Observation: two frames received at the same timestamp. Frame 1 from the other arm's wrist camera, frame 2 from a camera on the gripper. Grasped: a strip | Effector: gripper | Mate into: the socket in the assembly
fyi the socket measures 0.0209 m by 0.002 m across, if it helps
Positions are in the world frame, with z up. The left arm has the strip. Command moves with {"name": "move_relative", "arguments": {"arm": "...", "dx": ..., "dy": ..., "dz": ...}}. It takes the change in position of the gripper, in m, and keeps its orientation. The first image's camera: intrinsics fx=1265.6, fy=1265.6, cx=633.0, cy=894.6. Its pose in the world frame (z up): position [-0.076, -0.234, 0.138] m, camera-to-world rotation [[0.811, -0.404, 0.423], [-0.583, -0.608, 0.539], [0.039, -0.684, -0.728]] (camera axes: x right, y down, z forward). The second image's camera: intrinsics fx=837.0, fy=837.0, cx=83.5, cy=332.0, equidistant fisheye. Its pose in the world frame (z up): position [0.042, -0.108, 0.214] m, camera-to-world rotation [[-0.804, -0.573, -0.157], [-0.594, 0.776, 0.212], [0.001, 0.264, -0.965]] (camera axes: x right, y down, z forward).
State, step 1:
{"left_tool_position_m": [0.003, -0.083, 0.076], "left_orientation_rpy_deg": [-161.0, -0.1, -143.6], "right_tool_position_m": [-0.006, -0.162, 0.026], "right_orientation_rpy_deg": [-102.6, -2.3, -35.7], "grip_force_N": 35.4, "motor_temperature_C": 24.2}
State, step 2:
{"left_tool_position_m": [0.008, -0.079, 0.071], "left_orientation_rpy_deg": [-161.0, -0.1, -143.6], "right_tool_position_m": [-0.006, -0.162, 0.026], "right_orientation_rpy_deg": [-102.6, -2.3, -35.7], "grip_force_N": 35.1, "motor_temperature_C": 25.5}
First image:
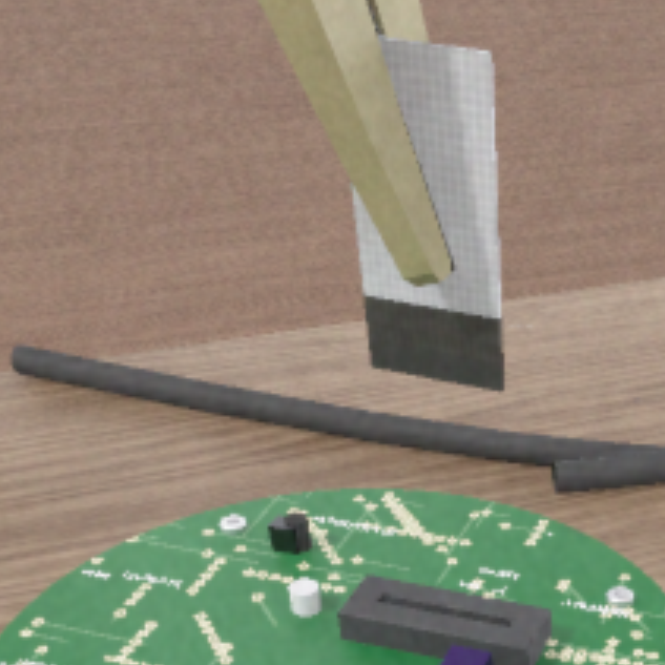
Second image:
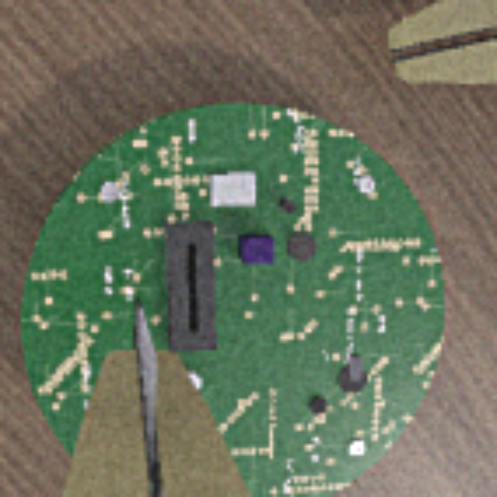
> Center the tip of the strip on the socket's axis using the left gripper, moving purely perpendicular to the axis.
{"name": "move_relative", "arguments": {"arm": "left", "dx": -0.009, "dy": -0.013, "dz": 0.000}}
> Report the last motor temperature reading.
25.5 C
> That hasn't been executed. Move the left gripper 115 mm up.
{"name": "move_relative", "arguments": {"arm": "left", "dx": 0.000, "dy": 0.000, "dz": 0.115}}
